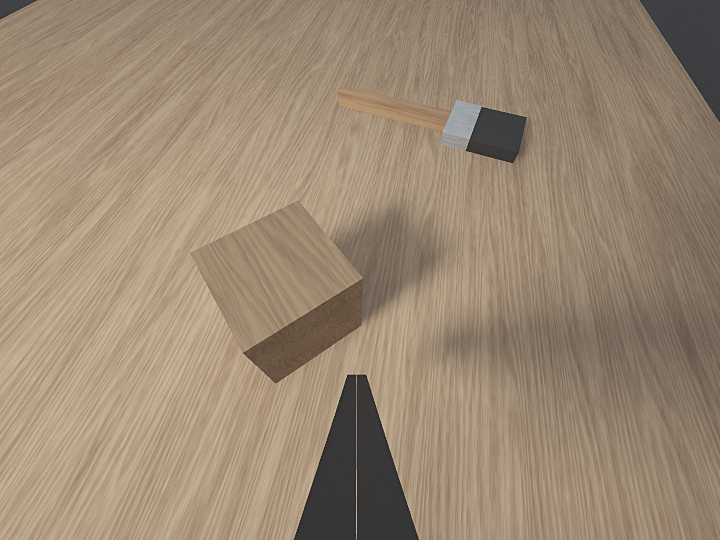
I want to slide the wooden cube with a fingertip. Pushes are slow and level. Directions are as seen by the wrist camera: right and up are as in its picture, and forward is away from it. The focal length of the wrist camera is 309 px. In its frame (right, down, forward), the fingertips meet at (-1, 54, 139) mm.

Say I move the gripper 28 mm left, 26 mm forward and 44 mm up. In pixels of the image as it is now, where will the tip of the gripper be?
(304, 288)

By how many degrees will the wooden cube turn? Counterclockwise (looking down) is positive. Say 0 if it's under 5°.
12
